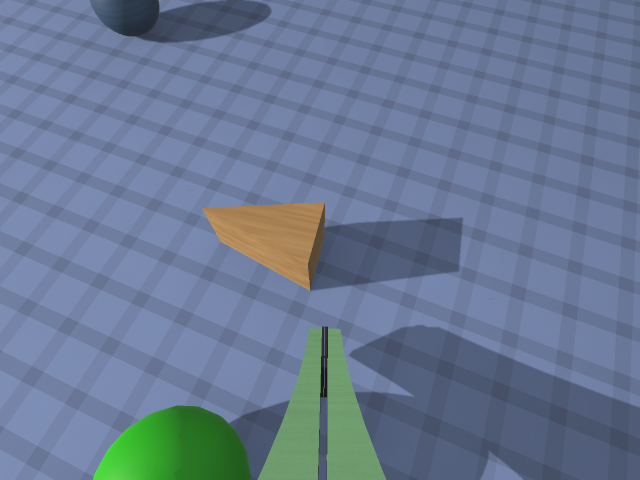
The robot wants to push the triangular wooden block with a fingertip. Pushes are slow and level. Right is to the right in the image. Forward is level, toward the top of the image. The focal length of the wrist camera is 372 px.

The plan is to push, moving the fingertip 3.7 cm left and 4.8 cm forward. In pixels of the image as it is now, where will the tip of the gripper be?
(246, 239)

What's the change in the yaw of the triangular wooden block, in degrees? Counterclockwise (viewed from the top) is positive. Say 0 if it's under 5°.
-12

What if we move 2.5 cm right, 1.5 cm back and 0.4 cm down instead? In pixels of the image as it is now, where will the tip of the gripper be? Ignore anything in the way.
(385, 378)

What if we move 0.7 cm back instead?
(324, 358)

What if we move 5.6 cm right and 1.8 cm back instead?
(465, 385)
